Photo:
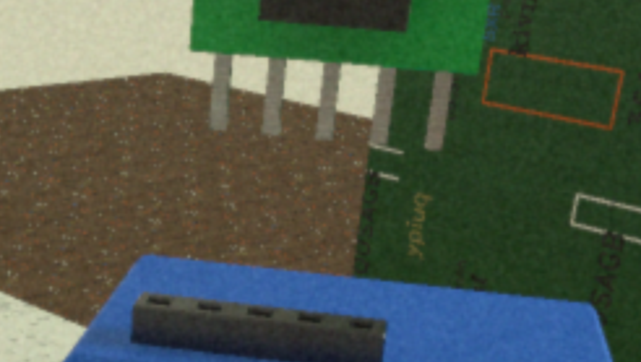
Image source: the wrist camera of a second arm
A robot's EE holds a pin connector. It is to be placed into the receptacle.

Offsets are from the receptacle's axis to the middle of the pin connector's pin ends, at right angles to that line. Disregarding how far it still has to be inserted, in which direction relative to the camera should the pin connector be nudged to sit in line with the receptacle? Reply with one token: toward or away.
toward

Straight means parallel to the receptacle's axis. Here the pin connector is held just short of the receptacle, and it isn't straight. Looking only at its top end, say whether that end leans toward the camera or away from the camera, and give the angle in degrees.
Away from the camera, 2.1°

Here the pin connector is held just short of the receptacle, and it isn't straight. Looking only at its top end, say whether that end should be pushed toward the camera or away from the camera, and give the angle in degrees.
Toward the camera, 2.1°

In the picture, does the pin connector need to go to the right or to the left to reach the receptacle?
It needs to go to the left.
